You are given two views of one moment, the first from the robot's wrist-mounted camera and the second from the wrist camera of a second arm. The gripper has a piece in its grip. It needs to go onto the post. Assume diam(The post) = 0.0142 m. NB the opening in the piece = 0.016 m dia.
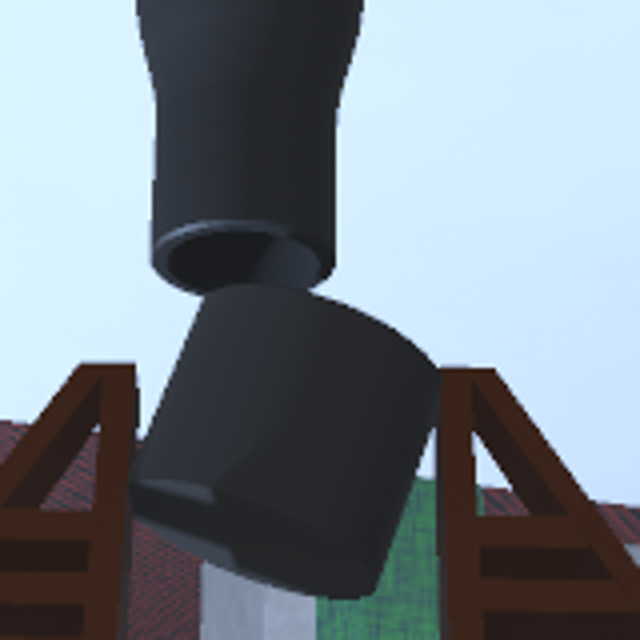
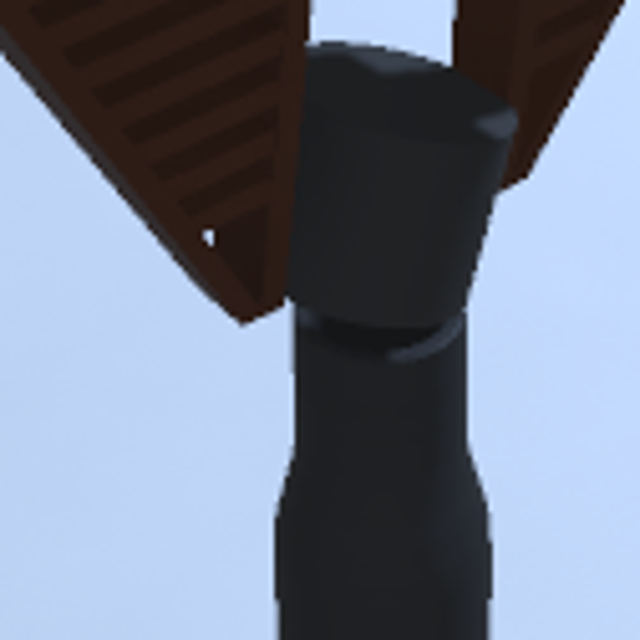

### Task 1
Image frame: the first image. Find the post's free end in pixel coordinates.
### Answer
(242, 265)

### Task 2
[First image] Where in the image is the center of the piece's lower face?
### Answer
(321, 349)

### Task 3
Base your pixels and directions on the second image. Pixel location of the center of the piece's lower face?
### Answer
(350, 272)

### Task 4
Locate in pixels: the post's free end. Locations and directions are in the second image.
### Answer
(378, 307)

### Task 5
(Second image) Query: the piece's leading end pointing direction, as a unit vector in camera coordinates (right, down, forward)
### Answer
[-0.25, 0.91, 0.32]

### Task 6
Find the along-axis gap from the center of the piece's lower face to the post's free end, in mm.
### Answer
8 mm

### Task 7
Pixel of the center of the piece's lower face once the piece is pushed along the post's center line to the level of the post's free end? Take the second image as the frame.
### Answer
(352, 360)

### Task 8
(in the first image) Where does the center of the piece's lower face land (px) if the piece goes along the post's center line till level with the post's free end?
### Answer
(322, 244)

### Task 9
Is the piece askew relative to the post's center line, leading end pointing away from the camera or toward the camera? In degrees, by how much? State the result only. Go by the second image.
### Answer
Toward, 12 deg

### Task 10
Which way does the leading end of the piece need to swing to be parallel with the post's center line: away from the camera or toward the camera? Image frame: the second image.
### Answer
Away

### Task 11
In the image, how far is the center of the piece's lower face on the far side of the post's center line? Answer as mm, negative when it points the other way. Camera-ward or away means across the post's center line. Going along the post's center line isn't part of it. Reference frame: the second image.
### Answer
-7

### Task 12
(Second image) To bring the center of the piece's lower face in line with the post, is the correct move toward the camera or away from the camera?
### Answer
Away

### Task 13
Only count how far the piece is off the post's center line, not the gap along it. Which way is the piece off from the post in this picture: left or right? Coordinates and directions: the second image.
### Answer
left

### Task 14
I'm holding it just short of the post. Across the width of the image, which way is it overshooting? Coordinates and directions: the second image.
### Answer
To the left.

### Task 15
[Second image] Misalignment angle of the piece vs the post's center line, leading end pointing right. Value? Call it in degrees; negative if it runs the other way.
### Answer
-15
